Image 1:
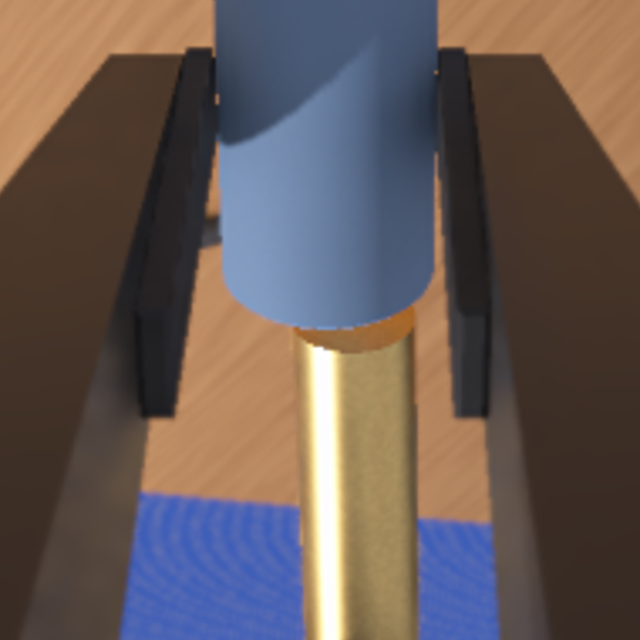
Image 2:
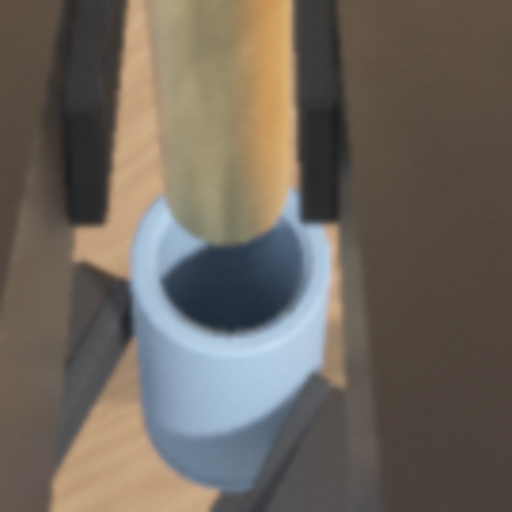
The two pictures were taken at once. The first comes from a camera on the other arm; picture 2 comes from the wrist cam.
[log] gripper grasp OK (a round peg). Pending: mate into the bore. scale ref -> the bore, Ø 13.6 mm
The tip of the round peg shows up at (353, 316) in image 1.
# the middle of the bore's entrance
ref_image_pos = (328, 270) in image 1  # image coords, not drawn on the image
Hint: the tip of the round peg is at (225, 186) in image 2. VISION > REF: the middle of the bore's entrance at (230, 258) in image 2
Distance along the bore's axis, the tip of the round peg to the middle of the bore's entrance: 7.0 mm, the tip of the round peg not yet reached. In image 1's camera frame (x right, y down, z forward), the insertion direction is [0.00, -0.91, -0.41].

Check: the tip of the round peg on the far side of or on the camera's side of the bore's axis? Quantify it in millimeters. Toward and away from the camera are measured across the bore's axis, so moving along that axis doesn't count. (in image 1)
3 mm to the far side

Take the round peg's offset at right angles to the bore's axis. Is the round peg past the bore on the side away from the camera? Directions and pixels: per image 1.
Yes

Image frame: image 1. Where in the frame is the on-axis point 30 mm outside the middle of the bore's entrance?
(331, 540)

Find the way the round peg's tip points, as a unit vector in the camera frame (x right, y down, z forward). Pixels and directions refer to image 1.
[-0.02, -0.92, -0.40]

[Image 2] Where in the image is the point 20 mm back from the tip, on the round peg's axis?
(220, 79)

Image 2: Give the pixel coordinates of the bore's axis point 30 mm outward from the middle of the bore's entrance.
(231, 104)

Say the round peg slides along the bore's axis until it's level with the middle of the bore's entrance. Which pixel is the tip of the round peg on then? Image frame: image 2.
(225, 219)

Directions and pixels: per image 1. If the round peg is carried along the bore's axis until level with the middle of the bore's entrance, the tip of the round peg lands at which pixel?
(353, 250)

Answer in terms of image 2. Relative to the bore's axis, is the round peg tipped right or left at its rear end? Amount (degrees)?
1° left
